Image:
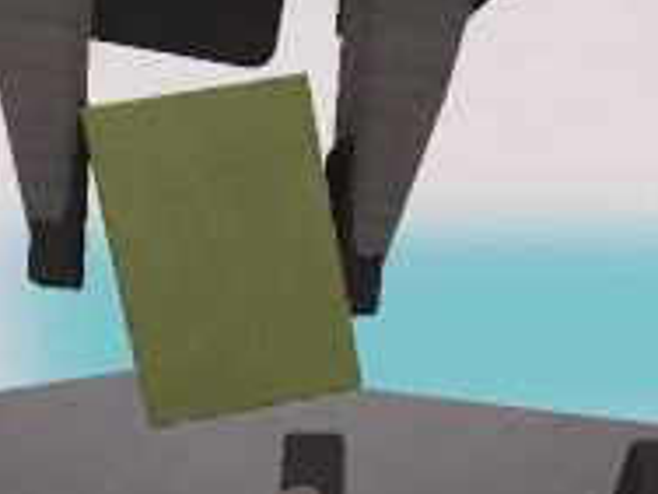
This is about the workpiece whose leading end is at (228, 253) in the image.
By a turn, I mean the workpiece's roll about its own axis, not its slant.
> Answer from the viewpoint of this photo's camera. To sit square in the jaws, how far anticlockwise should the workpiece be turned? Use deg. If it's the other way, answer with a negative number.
-15.8
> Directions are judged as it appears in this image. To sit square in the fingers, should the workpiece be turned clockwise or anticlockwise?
Clockwise
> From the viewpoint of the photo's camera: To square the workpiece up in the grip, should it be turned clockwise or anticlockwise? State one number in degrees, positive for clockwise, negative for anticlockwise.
15.8
